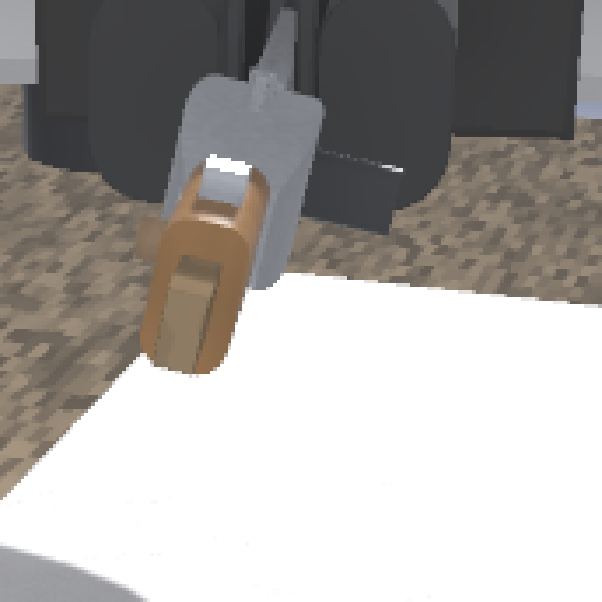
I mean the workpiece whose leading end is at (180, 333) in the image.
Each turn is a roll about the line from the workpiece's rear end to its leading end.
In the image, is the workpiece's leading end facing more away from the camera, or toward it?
toward

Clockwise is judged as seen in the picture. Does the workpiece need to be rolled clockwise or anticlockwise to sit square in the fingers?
anticlockwise

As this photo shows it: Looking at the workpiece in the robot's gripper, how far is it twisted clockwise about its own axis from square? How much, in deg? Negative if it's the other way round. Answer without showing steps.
11
